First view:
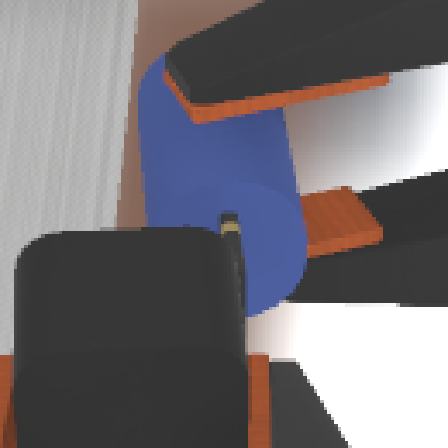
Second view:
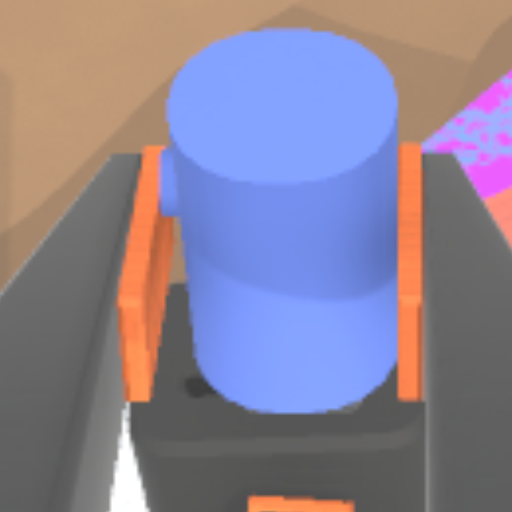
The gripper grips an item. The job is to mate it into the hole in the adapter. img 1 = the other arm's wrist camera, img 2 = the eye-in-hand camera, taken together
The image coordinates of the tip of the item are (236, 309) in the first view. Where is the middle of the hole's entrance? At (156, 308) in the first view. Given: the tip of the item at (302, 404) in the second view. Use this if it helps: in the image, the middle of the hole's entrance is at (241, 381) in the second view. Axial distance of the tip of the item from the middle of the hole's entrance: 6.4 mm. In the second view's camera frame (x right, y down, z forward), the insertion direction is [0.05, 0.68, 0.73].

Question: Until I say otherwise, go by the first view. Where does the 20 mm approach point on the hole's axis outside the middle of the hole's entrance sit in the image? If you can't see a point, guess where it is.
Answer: (148, 170)

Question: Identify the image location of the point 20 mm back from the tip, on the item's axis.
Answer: (219, 185)

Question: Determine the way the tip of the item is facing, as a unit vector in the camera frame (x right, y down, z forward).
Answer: [0.09, 0.59, -0.80]

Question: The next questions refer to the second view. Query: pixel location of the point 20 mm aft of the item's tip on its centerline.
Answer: (291, 241)

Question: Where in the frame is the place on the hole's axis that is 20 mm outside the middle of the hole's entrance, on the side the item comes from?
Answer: (213, 227)

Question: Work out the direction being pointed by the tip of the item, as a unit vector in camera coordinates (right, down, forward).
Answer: [0.00, 0.69, 0.72]

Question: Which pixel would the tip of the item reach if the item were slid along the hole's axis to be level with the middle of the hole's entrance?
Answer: (309, 450)

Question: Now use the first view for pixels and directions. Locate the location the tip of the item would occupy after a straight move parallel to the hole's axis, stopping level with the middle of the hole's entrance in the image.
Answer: (241, 356)

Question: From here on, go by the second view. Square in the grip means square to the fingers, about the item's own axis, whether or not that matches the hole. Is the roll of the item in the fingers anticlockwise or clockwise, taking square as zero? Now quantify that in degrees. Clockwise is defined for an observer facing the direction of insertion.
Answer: 0 degrees

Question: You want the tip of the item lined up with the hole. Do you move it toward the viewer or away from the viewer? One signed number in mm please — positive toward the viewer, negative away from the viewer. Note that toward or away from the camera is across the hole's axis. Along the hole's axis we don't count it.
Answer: -8.2

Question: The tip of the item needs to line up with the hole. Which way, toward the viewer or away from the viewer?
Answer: away

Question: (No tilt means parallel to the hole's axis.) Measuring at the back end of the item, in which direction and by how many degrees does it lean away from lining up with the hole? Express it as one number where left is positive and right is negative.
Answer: -3°

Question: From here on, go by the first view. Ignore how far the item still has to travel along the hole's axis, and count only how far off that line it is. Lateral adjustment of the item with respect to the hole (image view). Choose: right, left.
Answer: Left

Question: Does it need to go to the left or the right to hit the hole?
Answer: left

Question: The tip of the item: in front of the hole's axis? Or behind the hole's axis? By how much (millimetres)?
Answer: 6.3 mm behind

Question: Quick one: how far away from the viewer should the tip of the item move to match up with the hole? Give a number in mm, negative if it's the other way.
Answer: -6.3
